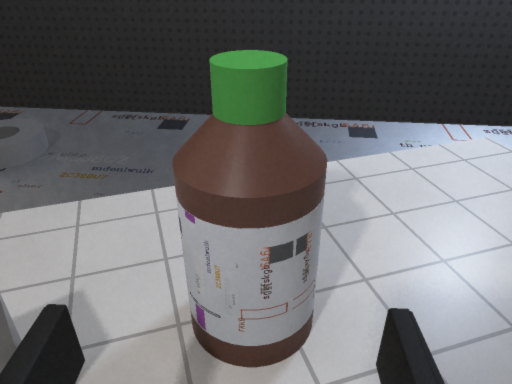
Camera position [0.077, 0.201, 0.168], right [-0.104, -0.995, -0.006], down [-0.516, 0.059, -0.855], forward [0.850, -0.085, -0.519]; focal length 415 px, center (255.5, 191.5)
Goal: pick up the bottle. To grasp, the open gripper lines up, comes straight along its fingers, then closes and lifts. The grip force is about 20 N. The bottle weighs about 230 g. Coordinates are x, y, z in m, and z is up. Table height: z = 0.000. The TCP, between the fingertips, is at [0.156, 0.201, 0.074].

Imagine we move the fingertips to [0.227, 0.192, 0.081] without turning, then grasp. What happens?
It's held firmly, and lifts cleanly.

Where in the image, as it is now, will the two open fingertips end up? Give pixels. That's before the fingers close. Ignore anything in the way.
[140, 183] and [342, 184]
